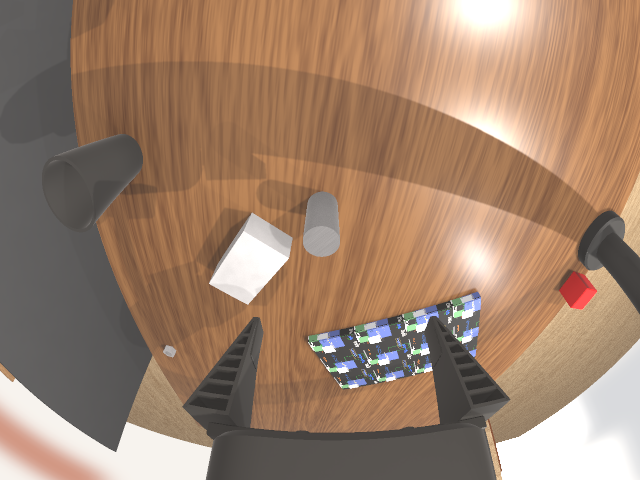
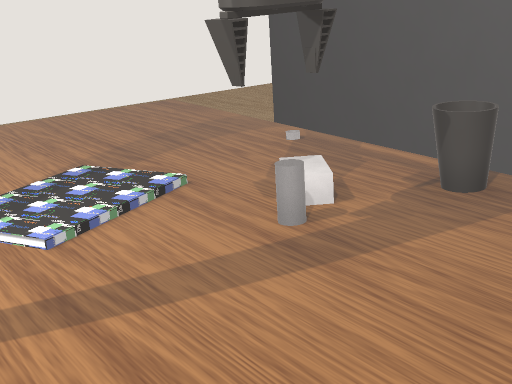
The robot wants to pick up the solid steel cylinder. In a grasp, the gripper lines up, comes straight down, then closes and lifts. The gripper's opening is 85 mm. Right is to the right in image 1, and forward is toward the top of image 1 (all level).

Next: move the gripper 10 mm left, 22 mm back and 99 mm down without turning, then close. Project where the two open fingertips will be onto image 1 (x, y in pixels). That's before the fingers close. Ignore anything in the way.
(274, 246) and (378, 246)

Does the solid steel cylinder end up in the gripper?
No.

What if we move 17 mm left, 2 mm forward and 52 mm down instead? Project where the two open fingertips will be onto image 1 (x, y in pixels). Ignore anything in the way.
(249, 257) and (381, 258)

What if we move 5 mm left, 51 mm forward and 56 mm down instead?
(260, 184) and (411, 185)

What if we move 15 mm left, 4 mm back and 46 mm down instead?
(252, 271) and (385, 272)

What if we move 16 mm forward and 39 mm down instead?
(270, 253) and (416, 253)

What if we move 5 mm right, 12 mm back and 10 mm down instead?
(275, 325) and (425, 324)

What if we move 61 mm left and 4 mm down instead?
(162, 310) and (309, 320)

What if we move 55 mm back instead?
(274, 375) and (404, 374)
